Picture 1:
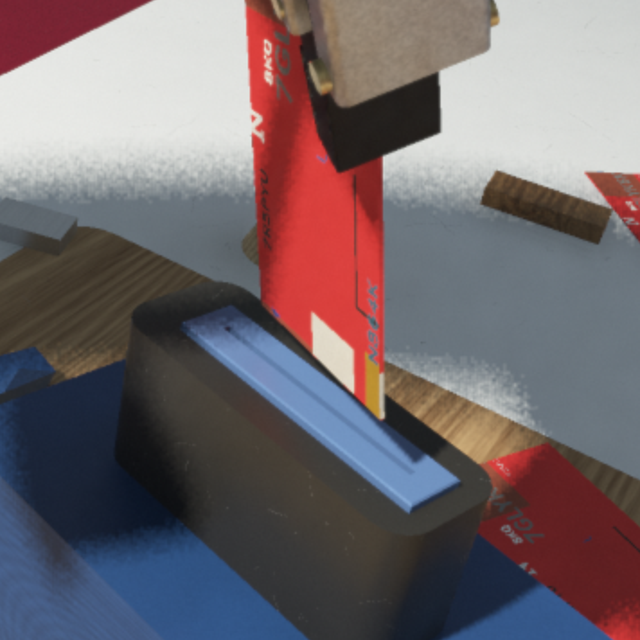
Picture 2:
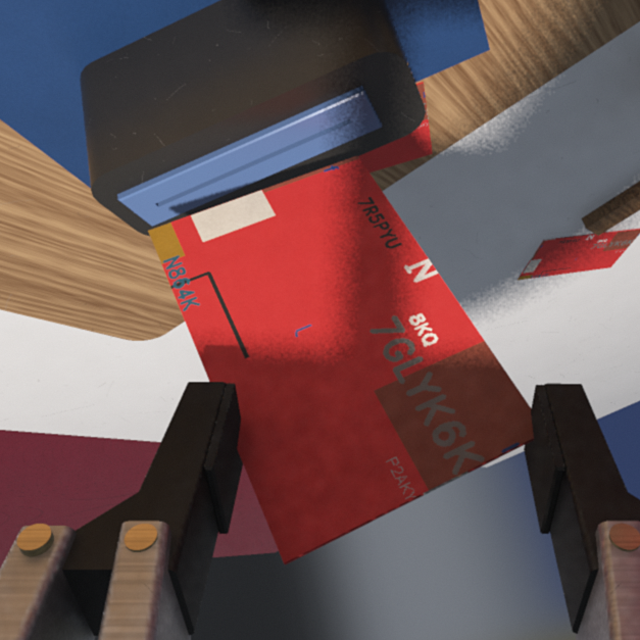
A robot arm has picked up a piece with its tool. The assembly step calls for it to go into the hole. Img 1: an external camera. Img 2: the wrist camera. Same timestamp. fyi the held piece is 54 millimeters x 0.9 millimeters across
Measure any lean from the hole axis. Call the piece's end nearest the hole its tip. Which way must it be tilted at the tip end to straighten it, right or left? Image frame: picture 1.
left
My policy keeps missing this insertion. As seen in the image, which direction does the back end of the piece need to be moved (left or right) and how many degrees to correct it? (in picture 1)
Right, 13.2 degrees
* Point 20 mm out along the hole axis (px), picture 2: [266, 228]
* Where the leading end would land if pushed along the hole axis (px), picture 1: [308, 398]
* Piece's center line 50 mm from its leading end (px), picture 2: [341, 347]
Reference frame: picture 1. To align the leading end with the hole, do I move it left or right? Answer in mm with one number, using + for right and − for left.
1
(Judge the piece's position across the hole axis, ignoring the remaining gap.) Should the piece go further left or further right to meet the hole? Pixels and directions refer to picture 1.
right
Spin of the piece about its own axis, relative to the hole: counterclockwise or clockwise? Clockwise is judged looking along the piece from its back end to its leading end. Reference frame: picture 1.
Clockwise
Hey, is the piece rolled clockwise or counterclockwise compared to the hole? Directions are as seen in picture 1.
Clockwise
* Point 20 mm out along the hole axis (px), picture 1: [334, 314]
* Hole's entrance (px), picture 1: [314, 396]
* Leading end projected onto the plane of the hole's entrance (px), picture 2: [249, 160]
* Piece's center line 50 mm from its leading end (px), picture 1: [309, 109]
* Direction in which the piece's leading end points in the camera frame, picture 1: [0.04, 0.87, 0.50]
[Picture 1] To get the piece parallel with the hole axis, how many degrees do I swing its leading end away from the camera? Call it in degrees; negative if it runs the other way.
5.4
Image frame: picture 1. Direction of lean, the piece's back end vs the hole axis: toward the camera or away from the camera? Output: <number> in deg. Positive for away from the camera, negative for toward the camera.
5.4
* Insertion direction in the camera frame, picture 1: [-0.17, 0.79, 0.59]
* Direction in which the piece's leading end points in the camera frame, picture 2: [-0.46, -0.74, 0.50]
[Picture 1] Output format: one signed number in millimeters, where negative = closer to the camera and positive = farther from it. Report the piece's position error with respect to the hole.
-1
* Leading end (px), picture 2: [256, 192]
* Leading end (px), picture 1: [317, 357]
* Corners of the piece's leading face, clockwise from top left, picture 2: [153, 228], [352, 156], [352, 159], [154, 230]
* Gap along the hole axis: 10 mm
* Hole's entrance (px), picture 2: [251, 164]
